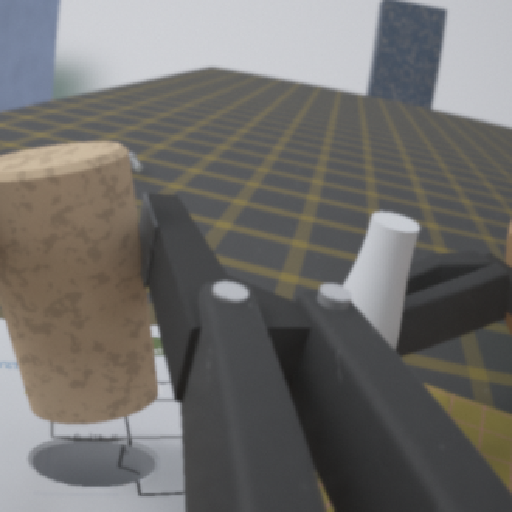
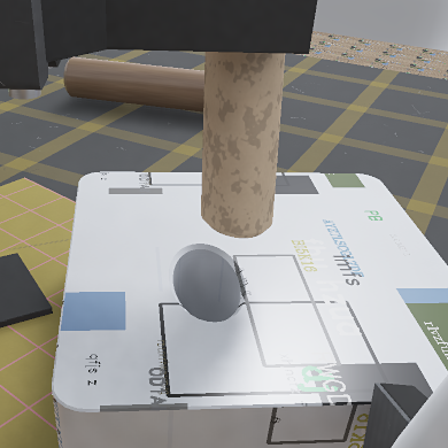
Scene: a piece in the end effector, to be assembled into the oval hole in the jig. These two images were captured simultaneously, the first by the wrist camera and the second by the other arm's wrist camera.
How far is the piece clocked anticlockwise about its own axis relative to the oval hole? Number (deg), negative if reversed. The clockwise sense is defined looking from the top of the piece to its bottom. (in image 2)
-3
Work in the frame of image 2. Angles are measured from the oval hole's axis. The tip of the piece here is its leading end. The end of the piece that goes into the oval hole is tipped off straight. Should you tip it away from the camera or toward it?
away
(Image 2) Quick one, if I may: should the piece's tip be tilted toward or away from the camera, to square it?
Away
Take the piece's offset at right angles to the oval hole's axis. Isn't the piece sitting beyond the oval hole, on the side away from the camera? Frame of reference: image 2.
Yes
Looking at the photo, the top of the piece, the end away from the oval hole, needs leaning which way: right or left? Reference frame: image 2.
right
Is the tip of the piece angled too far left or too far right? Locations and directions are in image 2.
Too far right
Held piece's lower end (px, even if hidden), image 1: (94, 403)
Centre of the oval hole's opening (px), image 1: (94, 460)
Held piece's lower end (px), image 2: (235, 221)
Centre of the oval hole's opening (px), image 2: (206, 279)
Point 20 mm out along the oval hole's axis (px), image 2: (213, 198)
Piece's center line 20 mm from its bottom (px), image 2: (240, 123)
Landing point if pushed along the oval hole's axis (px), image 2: (229, 276)
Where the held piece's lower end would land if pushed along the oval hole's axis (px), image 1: (88, 444)
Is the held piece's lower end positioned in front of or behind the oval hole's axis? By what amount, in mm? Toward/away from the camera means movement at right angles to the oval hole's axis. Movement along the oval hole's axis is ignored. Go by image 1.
5.1 mm behind
